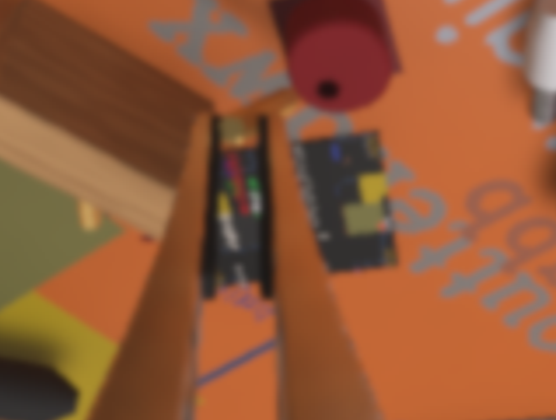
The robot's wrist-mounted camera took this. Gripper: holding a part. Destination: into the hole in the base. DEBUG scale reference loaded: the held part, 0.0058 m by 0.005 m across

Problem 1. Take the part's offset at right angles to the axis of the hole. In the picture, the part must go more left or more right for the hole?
More right
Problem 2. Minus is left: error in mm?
-9.2 mm
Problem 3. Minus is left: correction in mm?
9.2 mm
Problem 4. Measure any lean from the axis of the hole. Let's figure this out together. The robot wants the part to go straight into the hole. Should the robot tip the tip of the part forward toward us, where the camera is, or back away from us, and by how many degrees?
Forward toward us, 28.6 degrees.
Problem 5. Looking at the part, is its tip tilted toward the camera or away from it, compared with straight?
away
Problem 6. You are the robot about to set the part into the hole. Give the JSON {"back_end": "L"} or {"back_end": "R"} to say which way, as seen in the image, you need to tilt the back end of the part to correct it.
{"back_end": "R"}
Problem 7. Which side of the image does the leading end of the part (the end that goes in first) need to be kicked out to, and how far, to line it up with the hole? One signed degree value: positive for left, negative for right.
16.5°
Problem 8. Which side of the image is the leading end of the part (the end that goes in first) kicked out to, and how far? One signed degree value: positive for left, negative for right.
-16.5°
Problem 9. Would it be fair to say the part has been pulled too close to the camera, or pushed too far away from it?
pulled
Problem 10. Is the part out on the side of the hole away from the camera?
No
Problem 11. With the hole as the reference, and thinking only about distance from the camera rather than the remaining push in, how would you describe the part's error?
Closer to the camera than the target
